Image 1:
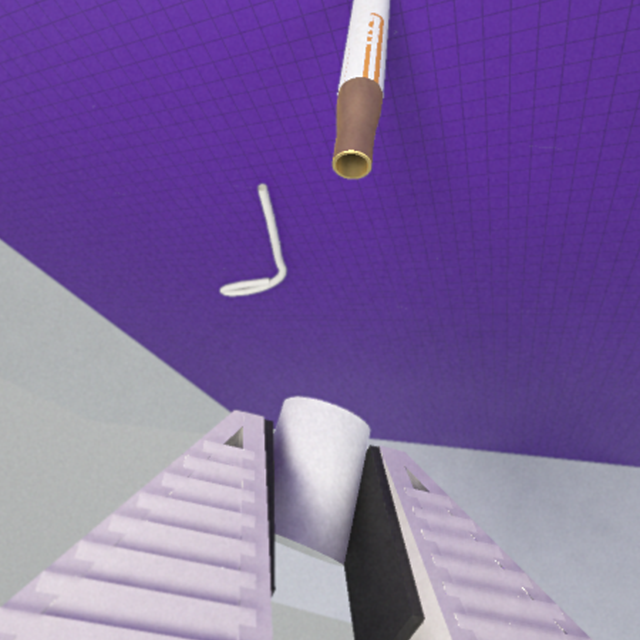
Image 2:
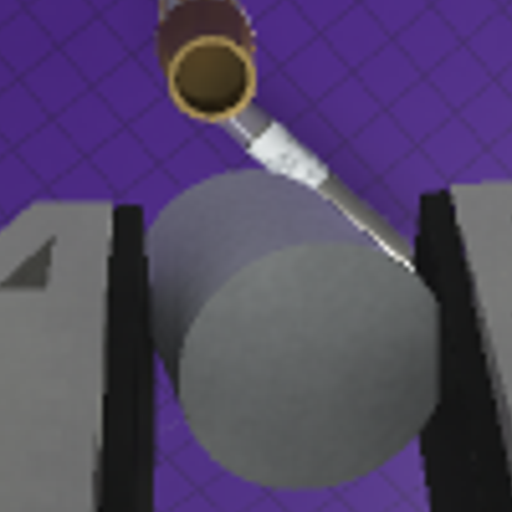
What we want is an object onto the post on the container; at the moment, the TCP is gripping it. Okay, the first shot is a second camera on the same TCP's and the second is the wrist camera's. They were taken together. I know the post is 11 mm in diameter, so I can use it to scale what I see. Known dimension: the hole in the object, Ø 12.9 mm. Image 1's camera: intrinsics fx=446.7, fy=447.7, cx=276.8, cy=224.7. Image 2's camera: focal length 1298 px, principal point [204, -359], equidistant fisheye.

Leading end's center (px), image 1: [326, 416]
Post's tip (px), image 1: [351, 165]
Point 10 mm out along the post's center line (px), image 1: [348, 192]
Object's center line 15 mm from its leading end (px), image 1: [302, 508]
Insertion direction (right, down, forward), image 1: [0.18, -0.78, 0.59]
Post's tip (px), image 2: [211, 78]
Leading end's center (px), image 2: [246, 274]
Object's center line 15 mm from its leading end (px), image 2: [295, 341]
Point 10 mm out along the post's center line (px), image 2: [214, 93]
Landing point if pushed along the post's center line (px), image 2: [214, 104]
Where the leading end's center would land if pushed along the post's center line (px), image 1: [355, 158]
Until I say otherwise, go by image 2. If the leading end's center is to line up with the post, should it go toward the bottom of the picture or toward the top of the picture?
Up
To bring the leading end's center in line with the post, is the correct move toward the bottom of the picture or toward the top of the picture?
Up
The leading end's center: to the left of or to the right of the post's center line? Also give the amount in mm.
0.3 mm right
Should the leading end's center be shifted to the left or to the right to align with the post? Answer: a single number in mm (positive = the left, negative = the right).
0.3
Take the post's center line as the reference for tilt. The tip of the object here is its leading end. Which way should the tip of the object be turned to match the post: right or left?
Right
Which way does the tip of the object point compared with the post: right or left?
Left
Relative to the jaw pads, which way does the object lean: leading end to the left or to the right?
Left
